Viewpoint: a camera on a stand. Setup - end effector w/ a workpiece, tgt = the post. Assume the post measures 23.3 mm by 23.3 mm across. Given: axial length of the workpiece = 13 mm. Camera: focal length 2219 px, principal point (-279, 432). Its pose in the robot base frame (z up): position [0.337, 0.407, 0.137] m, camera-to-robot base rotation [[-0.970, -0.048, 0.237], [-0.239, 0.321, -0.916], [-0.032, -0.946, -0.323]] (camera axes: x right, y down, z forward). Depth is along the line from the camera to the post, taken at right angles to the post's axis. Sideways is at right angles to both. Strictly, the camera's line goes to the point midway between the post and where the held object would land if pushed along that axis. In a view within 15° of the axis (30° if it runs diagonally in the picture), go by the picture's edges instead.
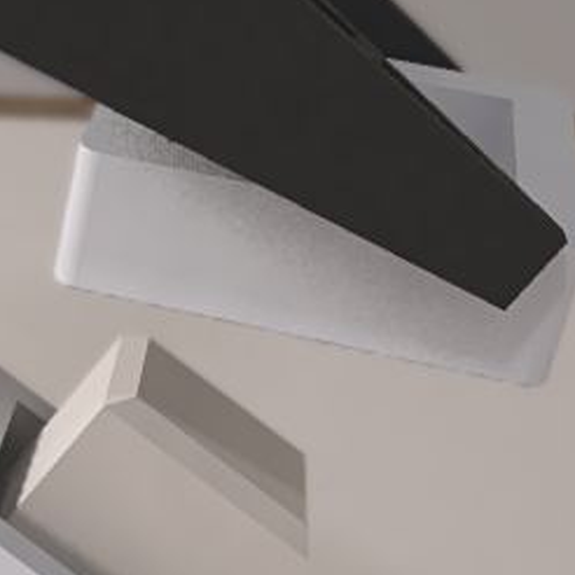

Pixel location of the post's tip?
(224, 426)
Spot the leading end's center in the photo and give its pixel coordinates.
(308, 247)
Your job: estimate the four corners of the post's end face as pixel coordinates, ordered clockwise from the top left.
(149, 336), (304, 453), (305, 523), (136, 396)
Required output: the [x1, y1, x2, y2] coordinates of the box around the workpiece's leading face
[49, 130, 547, 393]
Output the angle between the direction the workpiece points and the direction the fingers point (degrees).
64°
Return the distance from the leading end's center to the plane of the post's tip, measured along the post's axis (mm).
18.2 mm
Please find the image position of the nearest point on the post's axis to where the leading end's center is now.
(351, 280)
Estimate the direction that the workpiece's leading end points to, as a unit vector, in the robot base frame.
[0.17, -0.13, -0.98]
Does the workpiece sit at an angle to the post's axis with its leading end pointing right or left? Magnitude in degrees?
right, 24°
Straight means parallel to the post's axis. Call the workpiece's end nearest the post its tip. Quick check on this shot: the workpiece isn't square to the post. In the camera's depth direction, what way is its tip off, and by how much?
Away from the camera, 13°
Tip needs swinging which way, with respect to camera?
Toward the camera.
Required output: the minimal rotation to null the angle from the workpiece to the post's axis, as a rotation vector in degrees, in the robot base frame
[6, -26, 5]
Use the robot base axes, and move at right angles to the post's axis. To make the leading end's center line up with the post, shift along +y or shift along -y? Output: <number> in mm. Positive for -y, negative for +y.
-0.1
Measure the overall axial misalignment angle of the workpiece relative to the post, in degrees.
27°
